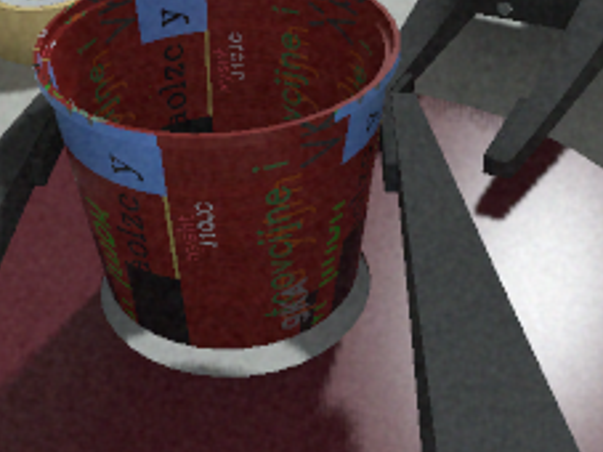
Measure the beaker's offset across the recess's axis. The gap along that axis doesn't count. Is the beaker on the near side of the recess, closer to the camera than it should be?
Yes

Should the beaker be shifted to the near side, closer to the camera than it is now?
No

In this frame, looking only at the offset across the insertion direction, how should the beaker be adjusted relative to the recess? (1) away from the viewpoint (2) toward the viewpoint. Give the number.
1
